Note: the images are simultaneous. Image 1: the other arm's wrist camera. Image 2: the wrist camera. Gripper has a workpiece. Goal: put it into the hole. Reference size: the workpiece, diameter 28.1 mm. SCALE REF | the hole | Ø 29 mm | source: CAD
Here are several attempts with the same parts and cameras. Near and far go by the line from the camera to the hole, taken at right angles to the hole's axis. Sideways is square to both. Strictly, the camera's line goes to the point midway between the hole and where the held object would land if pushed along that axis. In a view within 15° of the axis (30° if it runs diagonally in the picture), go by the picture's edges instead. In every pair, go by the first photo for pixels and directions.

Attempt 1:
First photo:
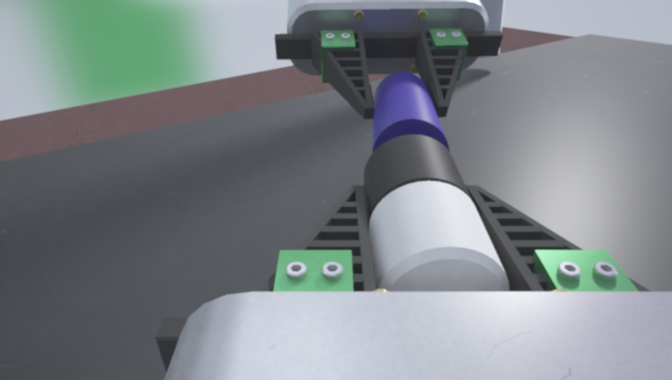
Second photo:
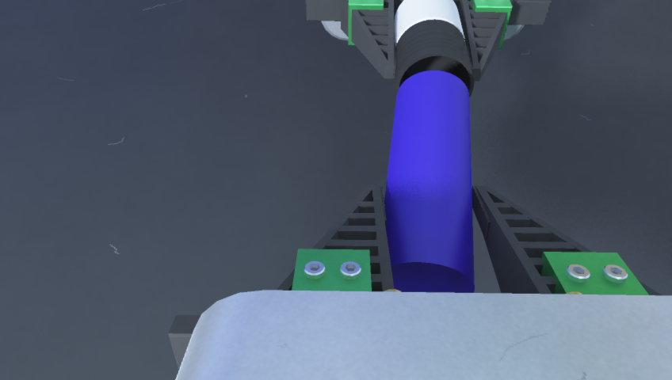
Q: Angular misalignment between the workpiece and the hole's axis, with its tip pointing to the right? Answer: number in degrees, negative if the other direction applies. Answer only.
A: -3
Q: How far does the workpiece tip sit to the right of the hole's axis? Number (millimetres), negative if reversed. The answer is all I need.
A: 2.4
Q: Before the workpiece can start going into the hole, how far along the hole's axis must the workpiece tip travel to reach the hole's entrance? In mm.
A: 11.6 mm

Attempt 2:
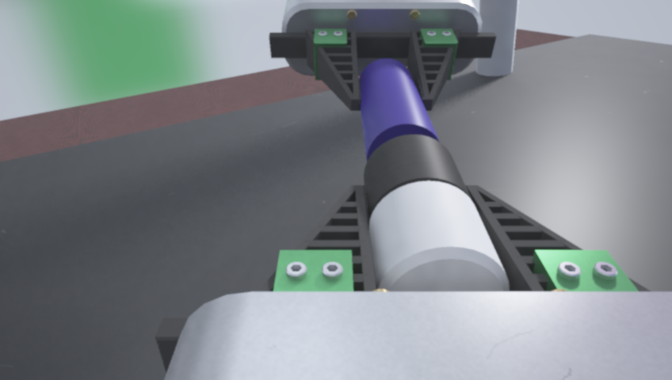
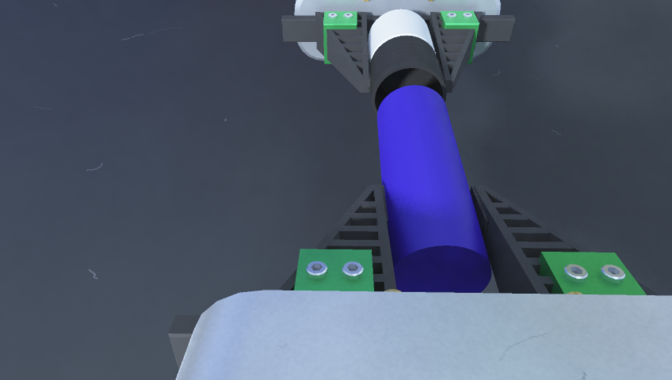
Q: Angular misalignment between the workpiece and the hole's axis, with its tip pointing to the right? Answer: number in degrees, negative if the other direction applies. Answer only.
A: 0
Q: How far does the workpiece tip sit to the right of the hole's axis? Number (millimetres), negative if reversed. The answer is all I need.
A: 0.0
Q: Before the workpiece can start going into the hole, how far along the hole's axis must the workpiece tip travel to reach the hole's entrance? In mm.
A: 13.0 mm

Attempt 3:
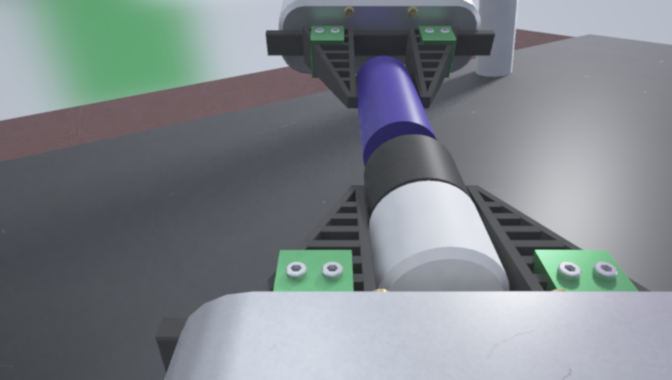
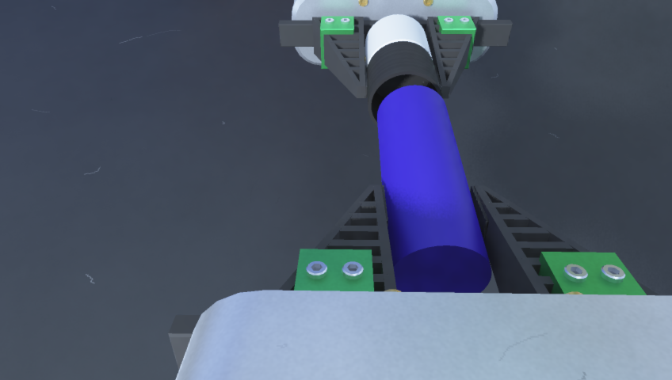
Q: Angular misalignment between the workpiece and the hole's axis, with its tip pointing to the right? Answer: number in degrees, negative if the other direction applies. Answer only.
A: 0
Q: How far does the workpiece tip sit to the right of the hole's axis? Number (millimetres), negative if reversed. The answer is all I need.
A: -0.9
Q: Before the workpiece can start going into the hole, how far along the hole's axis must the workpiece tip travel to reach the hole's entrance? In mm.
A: 11.2 mm

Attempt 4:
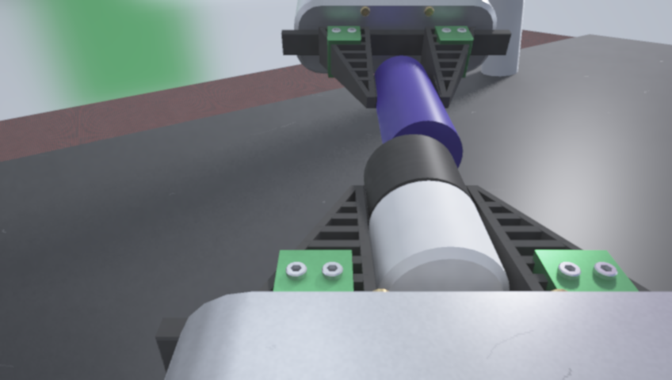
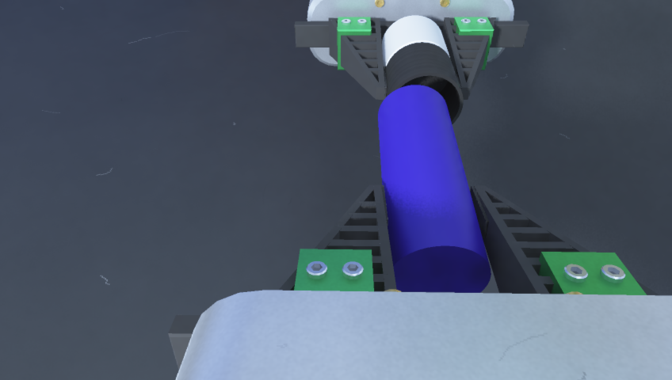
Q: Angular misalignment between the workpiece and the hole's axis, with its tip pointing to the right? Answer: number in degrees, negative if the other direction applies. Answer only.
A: 0
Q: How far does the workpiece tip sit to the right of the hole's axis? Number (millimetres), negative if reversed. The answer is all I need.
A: 7.1
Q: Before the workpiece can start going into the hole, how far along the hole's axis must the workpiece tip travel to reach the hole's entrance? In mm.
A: 10.6 mm

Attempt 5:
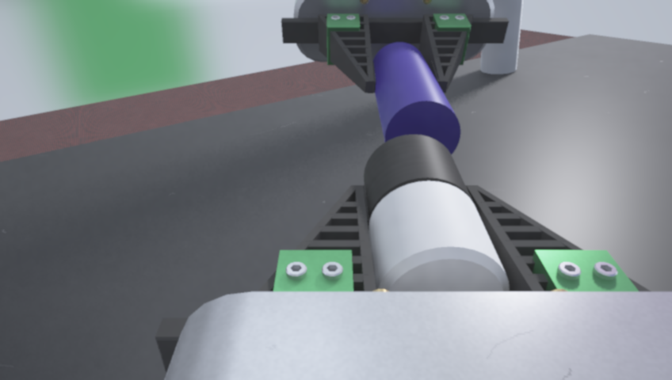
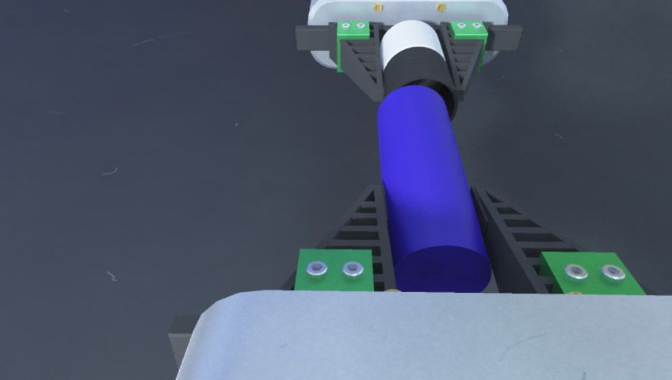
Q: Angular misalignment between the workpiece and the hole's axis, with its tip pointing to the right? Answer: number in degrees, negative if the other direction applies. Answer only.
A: 0
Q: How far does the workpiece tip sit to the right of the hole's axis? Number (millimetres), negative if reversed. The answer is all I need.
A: 8.8
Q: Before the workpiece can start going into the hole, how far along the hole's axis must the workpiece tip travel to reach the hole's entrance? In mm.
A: 17.0 mm
